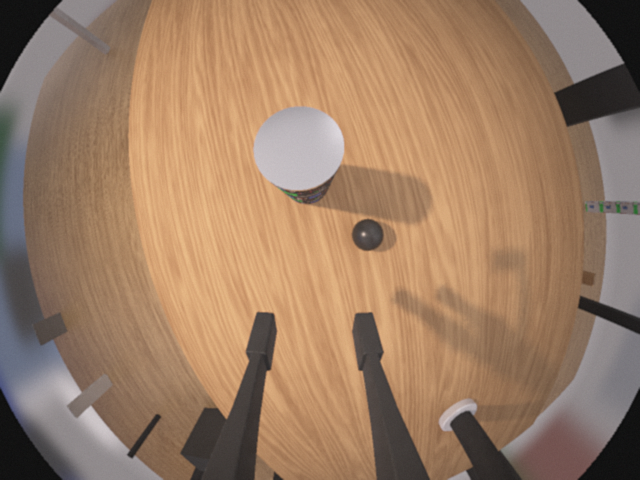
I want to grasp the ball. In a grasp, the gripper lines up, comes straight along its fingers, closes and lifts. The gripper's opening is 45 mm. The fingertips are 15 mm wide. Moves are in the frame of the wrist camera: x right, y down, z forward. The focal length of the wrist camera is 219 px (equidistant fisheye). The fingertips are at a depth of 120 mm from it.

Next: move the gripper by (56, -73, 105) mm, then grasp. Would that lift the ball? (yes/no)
no

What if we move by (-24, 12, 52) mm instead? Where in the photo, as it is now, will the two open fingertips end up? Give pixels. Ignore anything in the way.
(260, 311) and (313, 313)

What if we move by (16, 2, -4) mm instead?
(302, 328) and (380, 326)
